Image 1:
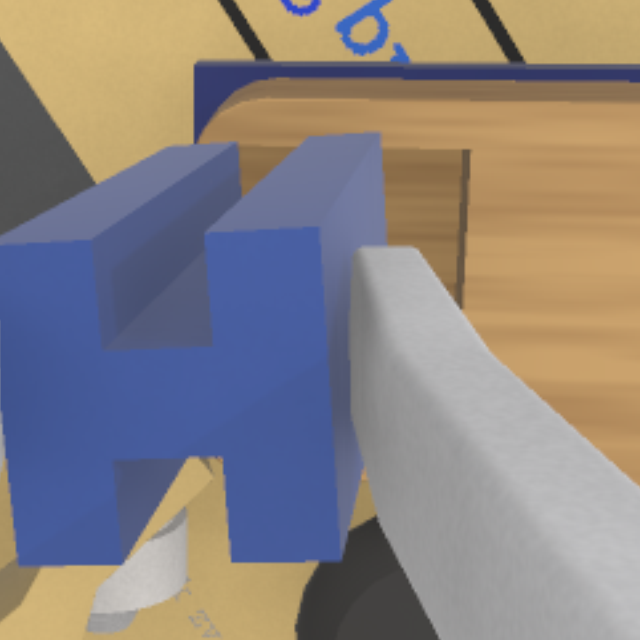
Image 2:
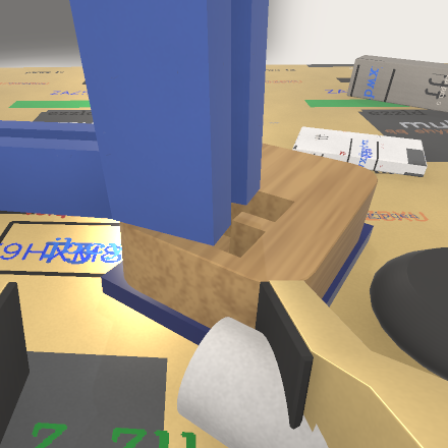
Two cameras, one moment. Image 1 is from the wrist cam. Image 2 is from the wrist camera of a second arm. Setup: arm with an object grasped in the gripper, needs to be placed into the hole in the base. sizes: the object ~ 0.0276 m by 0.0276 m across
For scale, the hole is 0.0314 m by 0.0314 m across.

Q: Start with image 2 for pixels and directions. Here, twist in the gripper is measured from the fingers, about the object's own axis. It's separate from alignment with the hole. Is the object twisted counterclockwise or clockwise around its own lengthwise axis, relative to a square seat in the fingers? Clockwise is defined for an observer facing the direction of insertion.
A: Counterclockwise
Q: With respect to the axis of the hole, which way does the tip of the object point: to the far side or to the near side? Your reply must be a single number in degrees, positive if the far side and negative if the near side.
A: 1
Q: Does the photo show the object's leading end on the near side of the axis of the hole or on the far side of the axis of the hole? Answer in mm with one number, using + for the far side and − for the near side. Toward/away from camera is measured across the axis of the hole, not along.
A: -5.4
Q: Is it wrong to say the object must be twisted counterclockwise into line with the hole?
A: Yes
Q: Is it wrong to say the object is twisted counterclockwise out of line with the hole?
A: No
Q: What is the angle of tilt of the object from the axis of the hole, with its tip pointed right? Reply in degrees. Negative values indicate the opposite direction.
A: 5
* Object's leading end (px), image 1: (280, 245)
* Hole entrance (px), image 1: (345, 265)
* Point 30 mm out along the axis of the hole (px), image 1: (338, 328)
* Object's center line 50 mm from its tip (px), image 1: (220, 326)
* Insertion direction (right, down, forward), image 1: [0.12, -0.30, 0.95]
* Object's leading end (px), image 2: (187, 203)
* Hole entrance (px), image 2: (215, 208)
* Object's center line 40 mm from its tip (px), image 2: (175, 28)
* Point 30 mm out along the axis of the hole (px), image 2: (224, 93)
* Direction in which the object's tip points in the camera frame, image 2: [0.12, 0.81, 0.57]
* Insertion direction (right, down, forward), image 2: [0.03, 0.82, 0.57]
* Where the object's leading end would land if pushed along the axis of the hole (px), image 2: (187, 217)
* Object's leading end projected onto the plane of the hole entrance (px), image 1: (282, 238)
